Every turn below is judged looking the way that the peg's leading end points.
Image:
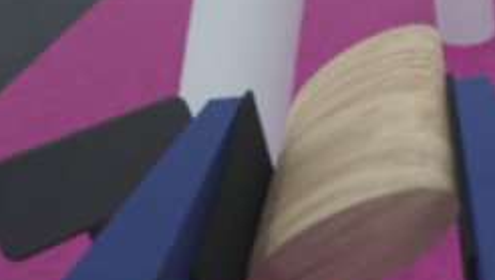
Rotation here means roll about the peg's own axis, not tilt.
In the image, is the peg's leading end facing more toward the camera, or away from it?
away
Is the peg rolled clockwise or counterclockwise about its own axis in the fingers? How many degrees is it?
30° counterclockwise
